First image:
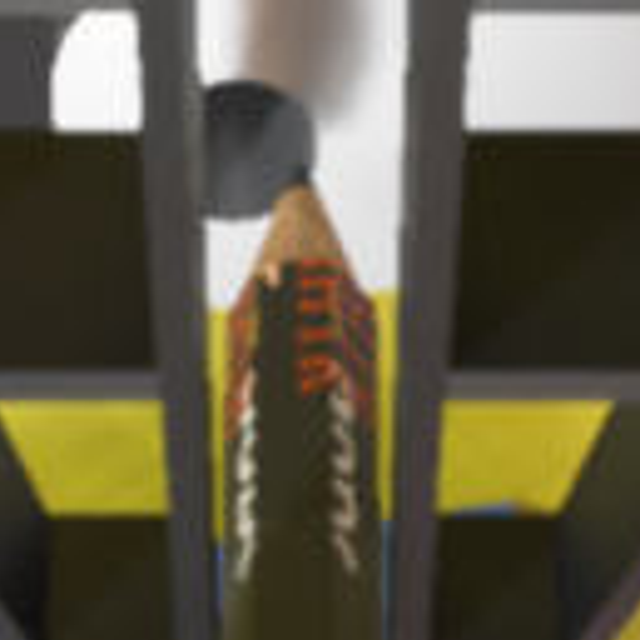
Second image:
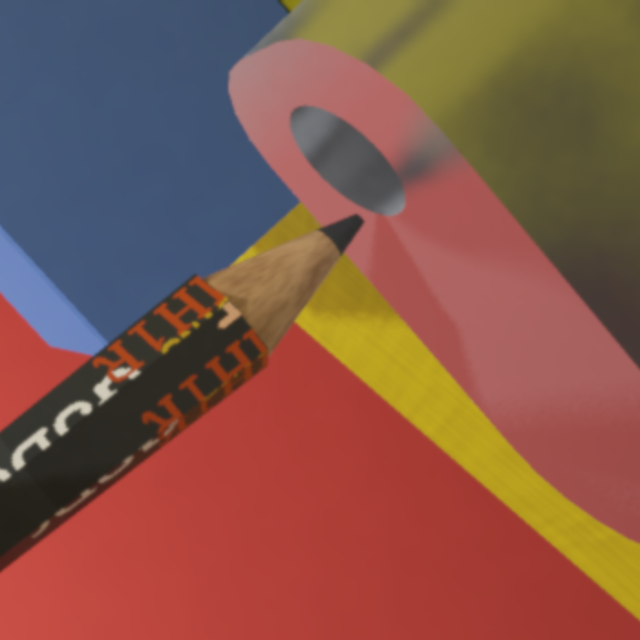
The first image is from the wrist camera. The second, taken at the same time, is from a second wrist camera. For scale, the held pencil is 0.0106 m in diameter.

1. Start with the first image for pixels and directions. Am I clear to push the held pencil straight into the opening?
No. Tilt the held pencil's rear end 2° to the right and 4° nearer to the camera, pivoting on its leading end. Shift the held pencil 4.7 mm to the left. Then push it straight in.
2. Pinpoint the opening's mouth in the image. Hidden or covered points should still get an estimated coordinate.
(233, 153)
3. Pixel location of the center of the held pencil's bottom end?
(301, 170)
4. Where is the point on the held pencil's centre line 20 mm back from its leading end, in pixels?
(301, 389)
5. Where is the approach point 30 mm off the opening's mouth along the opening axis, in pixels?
(247, 462)
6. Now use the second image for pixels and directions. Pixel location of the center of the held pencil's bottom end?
(359, 218)
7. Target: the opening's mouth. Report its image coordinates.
(345, 161)
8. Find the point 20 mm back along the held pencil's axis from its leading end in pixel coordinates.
(166, 371)
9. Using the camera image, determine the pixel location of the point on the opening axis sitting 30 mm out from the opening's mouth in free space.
(73, 409)
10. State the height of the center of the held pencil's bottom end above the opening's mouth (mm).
1.8
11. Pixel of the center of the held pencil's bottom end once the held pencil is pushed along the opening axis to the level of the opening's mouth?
(376, 203)
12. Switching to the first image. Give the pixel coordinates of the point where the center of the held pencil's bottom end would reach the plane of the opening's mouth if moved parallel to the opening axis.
(300, 153)
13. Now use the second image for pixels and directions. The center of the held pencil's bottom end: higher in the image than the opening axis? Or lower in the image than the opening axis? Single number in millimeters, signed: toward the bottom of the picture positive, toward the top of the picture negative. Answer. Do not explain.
4.3
